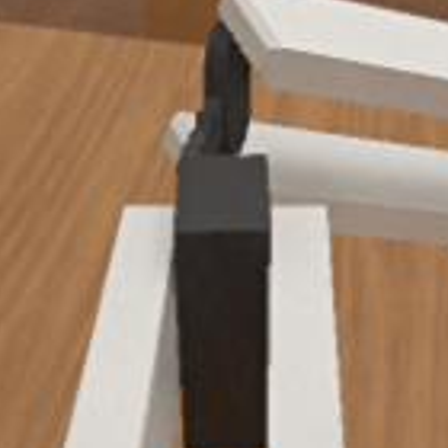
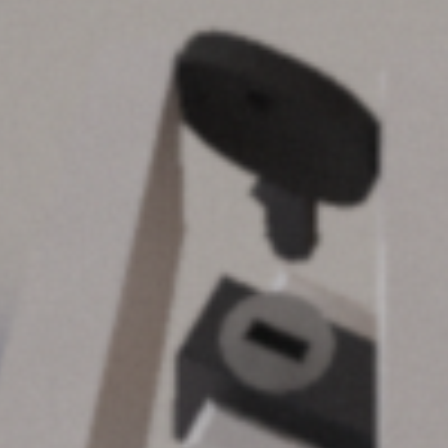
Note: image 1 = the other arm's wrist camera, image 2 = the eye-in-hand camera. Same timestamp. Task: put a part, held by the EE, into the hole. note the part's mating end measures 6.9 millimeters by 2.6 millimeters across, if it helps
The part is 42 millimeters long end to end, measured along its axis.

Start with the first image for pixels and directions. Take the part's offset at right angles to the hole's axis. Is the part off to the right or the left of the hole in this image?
The left
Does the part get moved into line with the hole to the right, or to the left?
right
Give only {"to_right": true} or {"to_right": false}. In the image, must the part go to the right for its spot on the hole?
{"to_right": true}
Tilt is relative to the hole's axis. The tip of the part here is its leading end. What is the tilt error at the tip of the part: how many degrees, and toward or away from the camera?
2° away from the camera
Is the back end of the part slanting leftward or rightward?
It slants rightward.
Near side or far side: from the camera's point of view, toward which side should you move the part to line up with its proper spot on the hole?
Far side
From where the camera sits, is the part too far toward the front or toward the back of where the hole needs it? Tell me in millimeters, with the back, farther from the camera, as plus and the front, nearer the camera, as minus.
-2 mm
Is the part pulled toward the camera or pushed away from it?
pulled
